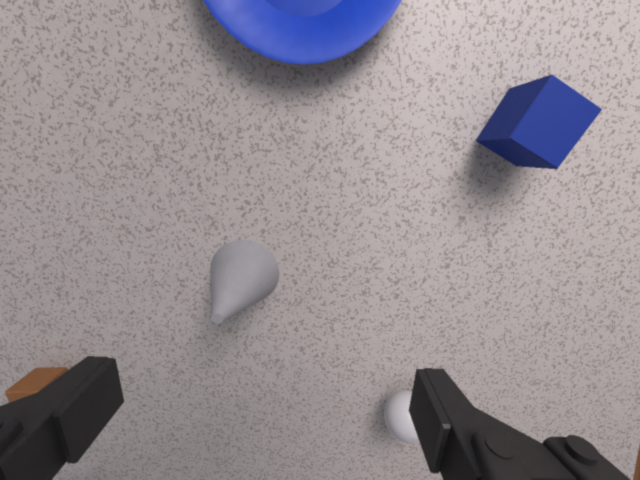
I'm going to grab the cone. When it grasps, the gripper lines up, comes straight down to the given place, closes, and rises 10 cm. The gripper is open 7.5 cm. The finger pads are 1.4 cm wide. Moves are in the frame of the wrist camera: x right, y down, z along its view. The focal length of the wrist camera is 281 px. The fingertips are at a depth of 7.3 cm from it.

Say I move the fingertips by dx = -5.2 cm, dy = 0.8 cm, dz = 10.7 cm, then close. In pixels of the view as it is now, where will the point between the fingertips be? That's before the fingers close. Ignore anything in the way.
(217, 311)

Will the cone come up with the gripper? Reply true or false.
true

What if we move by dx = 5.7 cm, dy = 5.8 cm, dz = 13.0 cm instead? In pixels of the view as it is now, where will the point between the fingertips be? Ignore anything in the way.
(380, 372)
